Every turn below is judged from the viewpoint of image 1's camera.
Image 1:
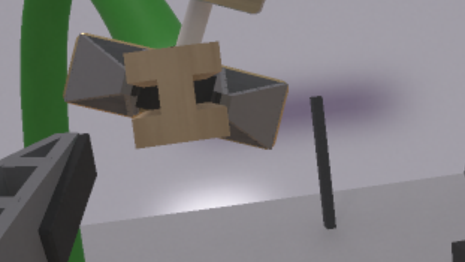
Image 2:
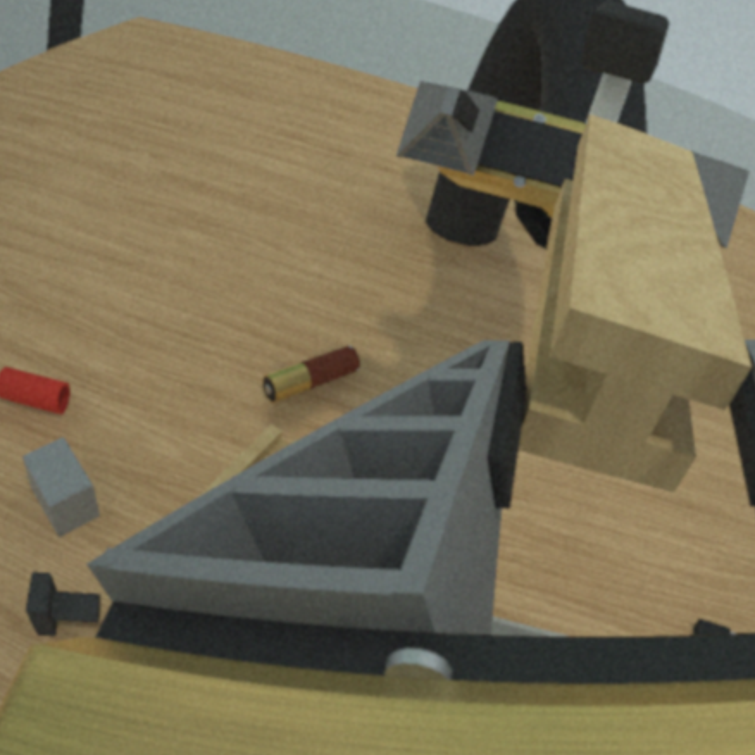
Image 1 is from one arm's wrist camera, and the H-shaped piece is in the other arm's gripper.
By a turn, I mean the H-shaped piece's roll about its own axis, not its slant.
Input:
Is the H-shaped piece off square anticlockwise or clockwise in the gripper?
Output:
Anticlockwise
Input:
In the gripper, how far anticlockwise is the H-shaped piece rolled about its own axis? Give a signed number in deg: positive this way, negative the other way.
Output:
21
